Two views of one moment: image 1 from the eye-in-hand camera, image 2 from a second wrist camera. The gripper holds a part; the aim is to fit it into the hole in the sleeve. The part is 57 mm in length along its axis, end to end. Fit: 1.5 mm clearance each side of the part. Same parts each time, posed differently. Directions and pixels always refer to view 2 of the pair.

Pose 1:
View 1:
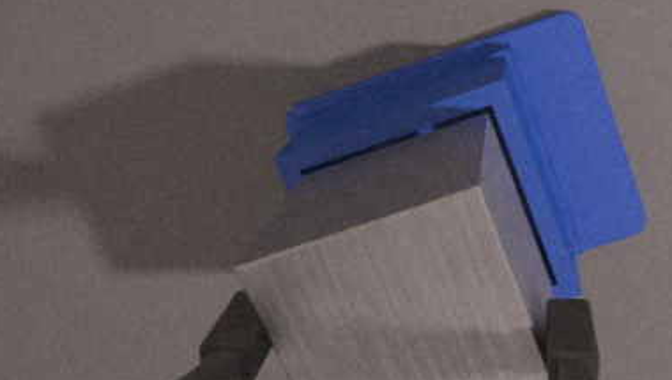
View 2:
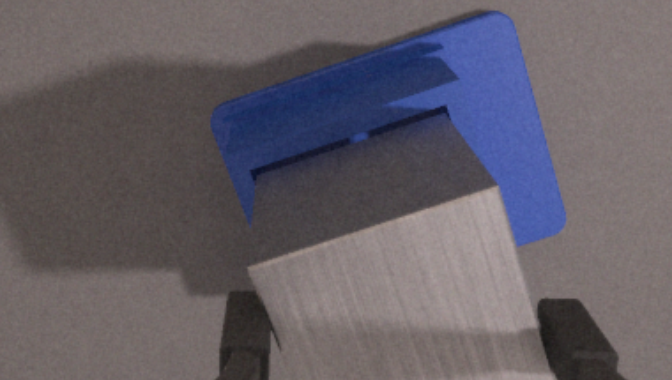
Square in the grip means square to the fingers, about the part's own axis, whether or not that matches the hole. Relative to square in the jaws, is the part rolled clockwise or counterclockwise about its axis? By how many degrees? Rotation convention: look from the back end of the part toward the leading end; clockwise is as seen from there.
counterclockwise, 21 deg
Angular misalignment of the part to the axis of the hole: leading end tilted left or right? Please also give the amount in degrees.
0 deg
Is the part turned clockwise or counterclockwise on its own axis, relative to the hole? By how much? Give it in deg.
0 deg
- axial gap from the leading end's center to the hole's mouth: 0.0033 m

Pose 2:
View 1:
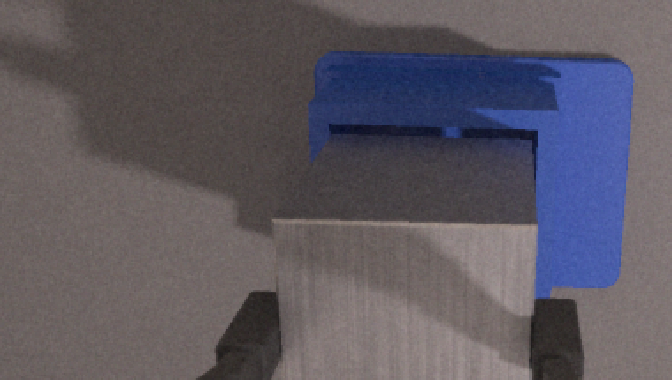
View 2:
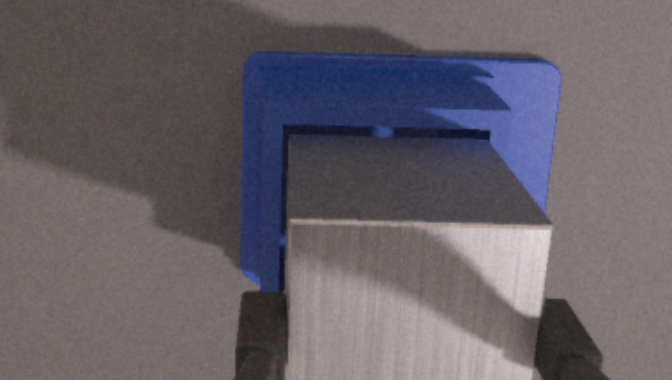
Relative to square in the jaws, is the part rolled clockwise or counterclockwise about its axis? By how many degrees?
0 deg
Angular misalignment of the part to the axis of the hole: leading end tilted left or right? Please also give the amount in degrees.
0 deg
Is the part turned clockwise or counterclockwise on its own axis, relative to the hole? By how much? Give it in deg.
0 deg
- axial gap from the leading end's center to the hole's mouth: 0.0029 m

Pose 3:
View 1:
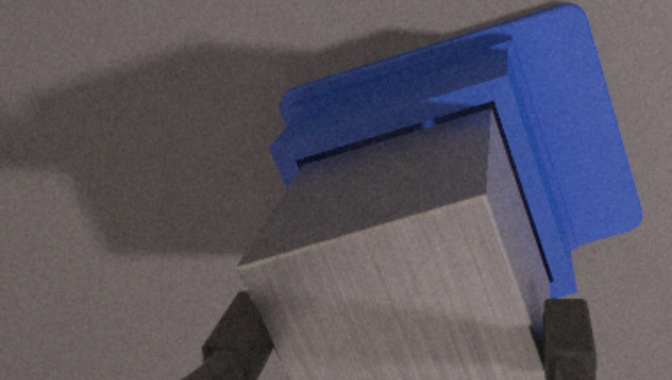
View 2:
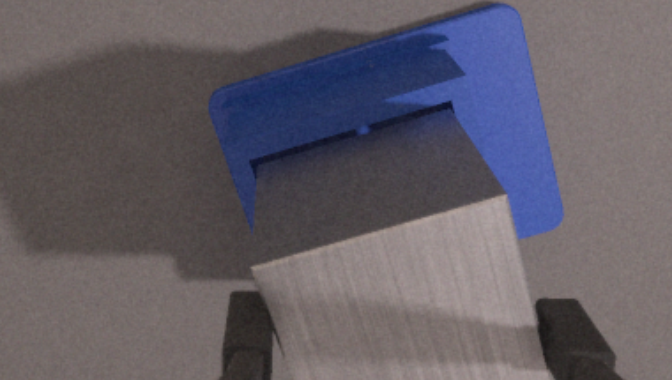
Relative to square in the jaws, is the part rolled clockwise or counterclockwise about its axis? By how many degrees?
counterclockwise, 19 deg
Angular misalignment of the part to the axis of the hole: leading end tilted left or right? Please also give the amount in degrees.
0 deg
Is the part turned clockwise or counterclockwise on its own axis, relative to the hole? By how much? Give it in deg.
0 deg
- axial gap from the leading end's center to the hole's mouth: 0.0013 m

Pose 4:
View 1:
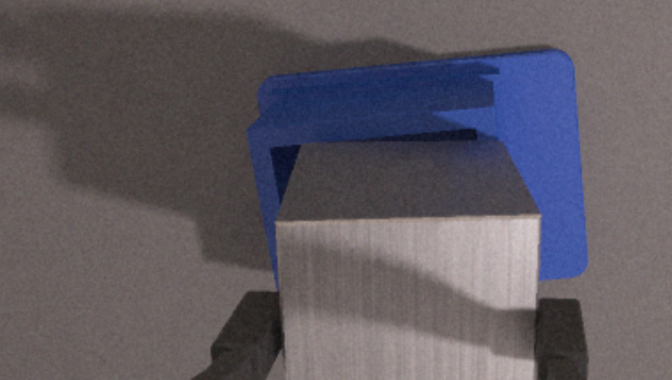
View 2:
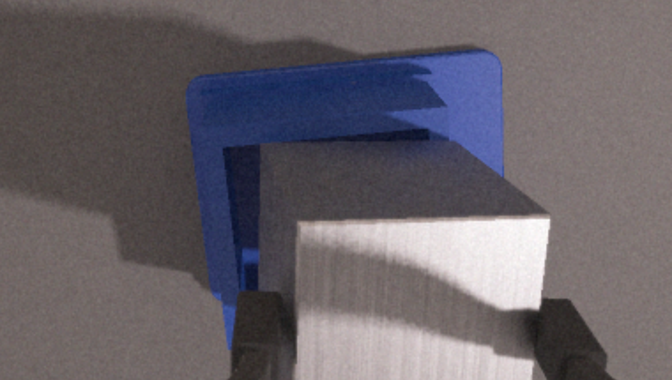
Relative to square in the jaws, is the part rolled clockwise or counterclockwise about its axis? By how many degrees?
0 deg
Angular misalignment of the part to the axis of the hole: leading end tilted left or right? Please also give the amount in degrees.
left, 7 deg
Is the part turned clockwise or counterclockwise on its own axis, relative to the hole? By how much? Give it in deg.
clockwise, 7 deg
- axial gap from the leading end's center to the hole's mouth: 0.0037 m
